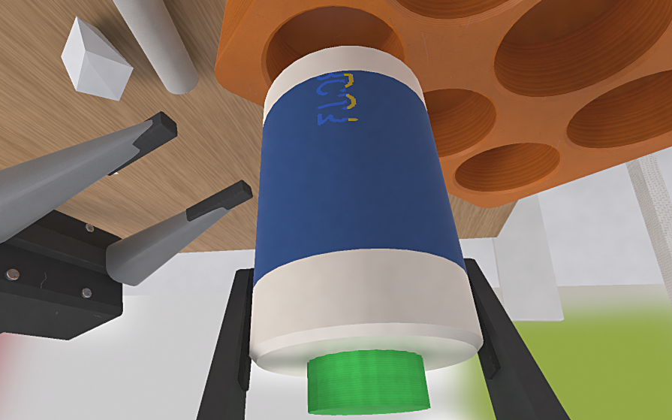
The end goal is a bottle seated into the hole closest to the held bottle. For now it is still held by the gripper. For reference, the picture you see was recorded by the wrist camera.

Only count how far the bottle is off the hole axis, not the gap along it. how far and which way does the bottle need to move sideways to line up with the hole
4 mm left
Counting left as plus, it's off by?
-4 mm
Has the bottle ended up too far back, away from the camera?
No
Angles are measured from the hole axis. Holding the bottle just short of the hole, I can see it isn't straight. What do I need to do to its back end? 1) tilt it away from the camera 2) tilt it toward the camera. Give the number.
1
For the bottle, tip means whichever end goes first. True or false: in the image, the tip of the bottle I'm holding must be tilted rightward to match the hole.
True
